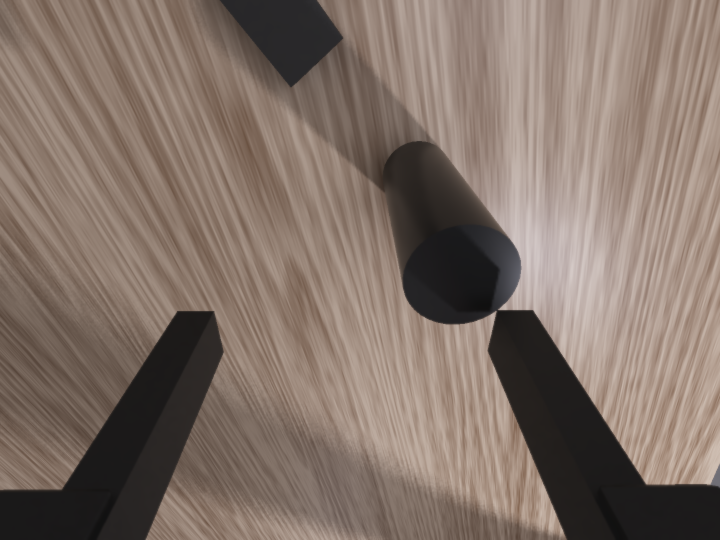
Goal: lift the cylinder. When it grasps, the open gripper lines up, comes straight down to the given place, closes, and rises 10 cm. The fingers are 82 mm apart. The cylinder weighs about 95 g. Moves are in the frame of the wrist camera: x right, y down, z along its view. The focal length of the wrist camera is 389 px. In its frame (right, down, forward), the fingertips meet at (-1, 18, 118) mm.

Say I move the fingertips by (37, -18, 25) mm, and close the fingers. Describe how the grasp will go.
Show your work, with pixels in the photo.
Open fingertips: (344, 269) and (566, 269)
Their height above the table: 81 mm
Way in: clear.
The fingers overlap it by 21 mm from their tips.
Width at the pads: 36 mm
Once gripped, the pads press on it about 5° from head-on.
Weight: about 95 g
Center of mass: (432, 213), 10 mm horizontally from the middle of where it's gripped
The pads can hold that.
Answer: It's held firmly, and lifts cleanly.

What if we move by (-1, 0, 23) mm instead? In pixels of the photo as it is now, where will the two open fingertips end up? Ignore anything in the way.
(240, 319) and (466, 318)

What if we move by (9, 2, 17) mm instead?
(263, 327) and (499, 326)
